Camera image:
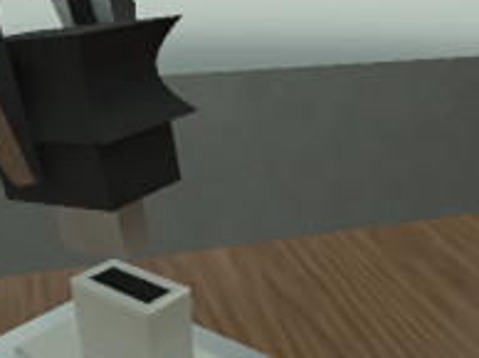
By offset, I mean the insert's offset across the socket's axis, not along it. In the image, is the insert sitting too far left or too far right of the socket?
Left

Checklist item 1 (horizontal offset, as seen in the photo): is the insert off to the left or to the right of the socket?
Left

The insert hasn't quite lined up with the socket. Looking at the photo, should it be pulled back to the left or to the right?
It should be pulled back to the right.

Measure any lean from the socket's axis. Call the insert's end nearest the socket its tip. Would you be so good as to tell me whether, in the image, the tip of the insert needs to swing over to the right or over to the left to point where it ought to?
It needs to swing 6° over to the left.

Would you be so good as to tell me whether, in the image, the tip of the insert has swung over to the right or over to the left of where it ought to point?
It has swung 6° over to the right.

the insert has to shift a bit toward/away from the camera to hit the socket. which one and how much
away, 4.1 mm

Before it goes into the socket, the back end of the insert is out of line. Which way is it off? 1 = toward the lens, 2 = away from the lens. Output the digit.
2

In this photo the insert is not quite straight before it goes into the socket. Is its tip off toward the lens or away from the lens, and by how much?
Toward the lens, 6°
